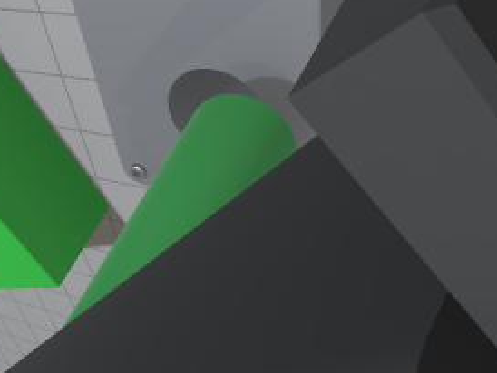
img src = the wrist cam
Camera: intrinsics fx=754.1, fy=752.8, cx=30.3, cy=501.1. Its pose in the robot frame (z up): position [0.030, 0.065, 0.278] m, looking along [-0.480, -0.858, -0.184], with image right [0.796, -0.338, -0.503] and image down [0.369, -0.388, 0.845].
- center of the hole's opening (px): (216, 116)
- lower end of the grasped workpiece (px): (241, 143)
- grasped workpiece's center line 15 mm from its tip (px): (210, 197)
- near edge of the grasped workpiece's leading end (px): (266, 104)
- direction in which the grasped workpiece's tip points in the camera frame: [0.49, -0.84, 0.23]
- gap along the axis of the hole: 10 mm
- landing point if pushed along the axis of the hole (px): (263, 106)

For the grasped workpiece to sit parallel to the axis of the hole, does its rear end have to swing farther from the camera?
yes

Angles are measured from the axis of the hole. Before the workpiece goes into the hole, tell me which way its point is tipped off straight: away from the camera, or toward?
Away

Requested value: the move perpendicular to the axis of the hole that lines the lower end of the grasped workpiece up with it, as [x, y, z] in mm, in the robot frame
[-11.3, -4.2, 0.0]

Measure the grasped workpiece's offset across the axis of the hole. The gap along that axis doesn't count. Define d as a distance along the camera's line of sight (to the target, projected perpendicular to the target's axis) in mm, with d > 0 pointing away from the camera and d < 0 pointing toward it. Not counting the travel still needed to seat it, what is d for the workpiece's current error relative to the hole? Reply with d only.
-9

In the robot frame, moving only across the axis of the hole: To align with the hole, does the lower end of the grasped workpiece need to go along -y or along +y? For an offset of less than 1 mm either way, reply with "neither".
-y

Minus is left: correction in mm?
-8 mm

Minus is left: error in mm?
8 mm

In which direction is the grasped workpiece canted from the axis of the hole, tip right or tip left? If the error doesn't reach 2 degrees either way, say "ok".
ok

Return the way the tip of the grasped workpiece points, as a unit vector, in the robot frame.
[-0.03, -0.04, -1.00]
